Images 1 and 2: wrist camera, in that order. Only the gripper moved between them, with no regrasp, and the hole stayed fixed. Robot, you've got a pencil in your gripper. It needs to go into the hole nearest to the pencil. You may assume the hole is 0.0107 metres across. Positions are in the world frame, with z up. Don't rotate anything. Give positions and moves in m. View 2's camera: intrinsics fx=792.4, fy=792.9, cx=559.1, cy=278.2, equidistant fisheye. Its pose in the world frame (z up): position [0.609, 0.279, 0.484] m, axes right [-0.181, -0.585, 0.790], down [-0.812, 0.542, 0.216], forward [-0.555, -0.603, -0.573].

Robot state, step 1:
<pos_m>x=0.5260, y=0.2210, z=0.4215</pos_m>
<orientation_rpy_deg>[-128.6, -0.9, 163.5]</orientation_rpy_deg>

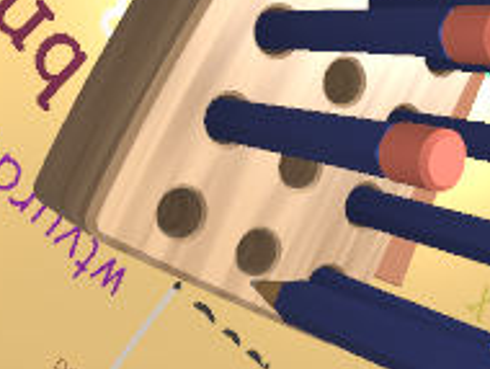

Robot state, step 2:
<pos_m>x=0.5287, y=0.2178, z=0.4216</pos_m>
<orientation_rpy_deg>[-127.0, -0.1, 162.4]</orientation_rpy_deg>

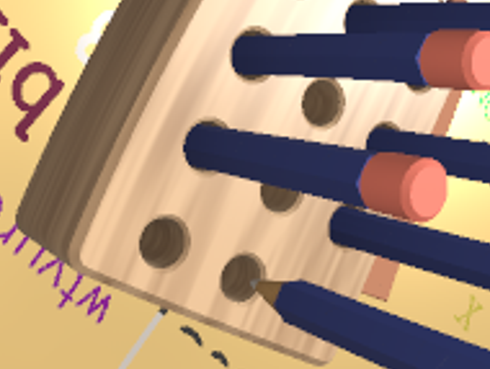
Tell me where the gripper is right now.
x=0.5287, y=0.2178, z=0.4216
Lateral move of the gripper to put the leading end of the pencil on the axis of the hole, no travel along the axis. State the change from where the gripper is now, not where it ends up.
x=0.0001, y=0.0003, z=0.0000
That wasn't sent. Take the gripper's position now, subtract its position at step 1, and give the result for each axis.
x=0.0027, y=-0.0032, z=0.0001
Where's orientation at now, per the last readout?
[-127.0, -0.1, 162.4]
